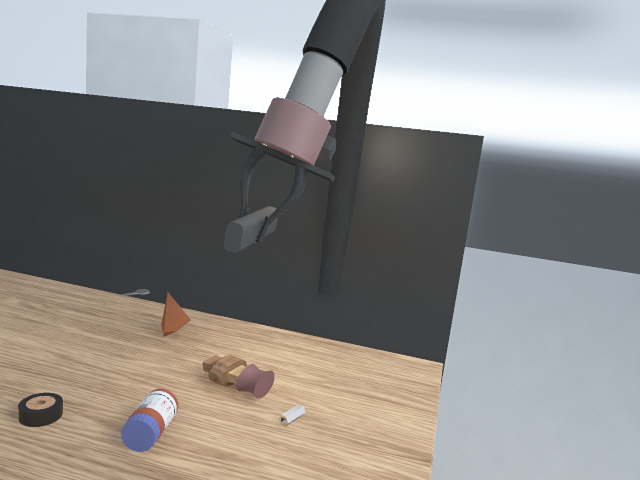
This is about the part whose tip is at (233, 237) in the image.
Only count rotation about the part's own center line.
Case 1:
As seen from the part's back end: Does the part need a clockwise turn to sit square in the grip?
no
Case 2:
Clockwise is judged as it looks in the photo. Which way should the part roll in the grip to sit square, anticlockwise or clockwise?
clockwise
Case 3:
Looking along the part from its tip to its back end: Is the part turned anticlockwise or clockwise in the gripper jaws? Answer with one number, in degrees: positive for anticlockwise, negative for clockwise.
+9
